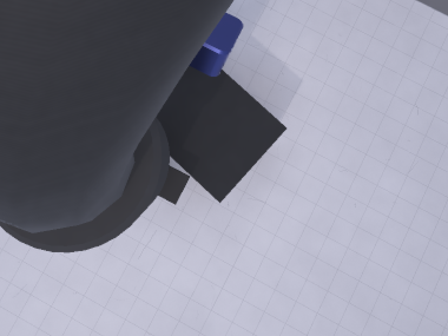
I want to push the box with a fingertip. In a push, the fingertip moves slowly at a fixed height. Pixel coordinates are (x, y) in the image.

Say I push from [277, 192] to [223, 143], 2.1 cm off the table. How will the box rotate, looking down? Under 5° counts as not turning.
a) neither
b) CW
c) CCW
a
